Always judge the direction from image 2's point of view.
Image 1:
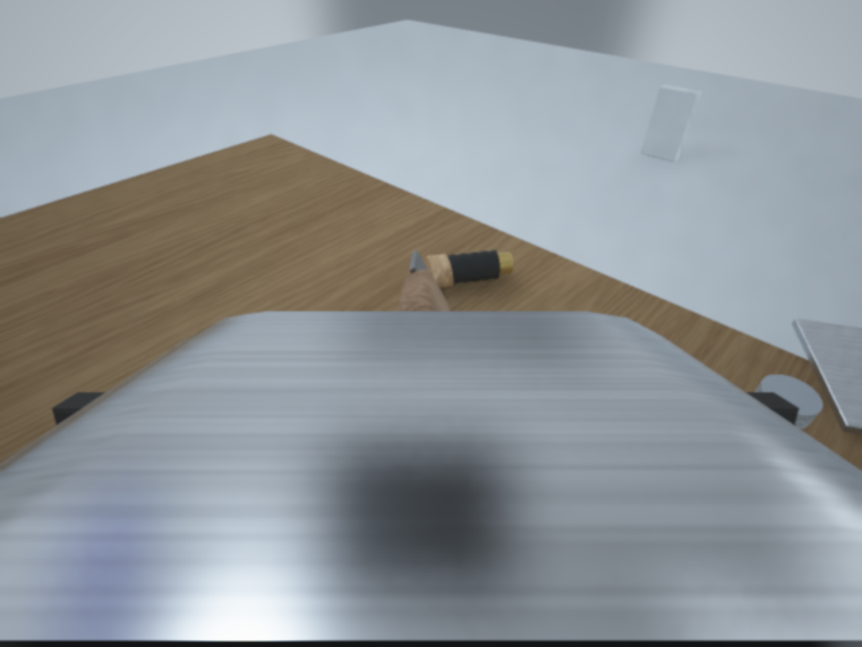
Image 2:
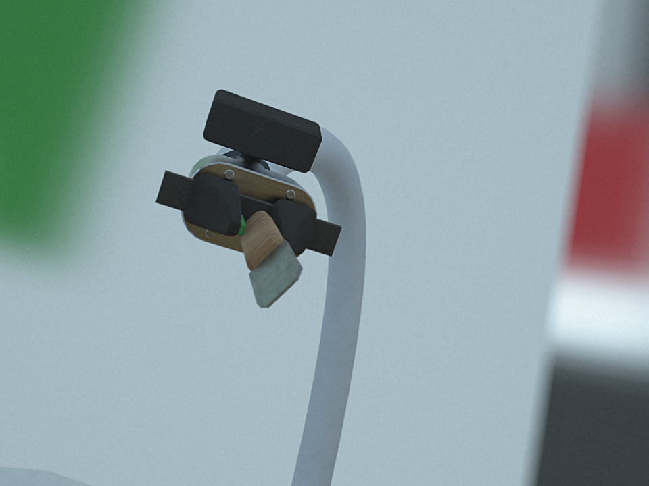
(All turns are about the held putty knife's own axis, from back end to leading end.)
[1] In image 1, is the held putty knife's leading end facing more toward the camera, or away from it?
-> away
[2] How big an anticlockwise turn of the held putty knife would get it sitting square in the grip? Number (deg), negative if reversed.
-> 28
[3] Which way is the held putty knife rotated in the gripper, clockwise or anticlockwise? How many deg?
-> clockwise, 28°
